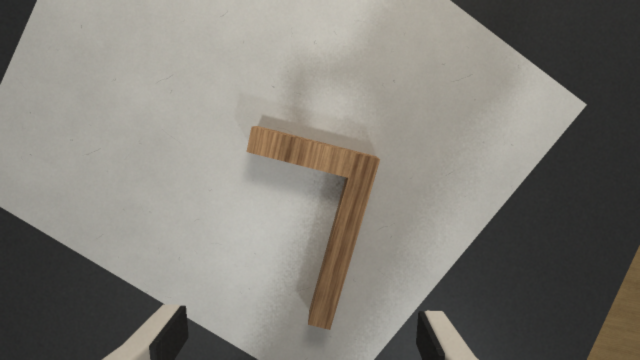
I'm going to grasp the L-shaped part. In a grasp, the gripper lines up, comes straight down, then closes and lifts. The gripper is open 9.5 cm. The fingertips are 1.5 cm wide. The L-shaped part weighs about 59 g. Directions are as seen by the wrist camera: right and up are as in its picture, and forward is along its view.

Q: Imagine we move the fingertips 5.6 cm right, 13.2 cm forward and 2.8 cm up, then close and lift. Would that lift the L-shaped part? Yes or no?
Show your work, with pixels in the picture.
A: Open fingertips: [321, 216] and [435, 218]
Their height above the table: 1.1 cm
Way in: clear.
The fingers overlap it by 1.0 cm from their tips.
Width at the pads: 2.0 cm
Once gripped, the pads press on it head-on.
Weight: about 59 g
Center of mass: [328, 211], 1.8 cm horizontally from the middle of where it's gripped
The pads can hold that.
Answer: Yes

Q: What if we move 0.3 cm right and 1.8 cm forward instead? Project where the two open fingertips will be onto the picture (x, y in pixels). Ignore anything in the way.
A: [209, 304] and [410, 309]
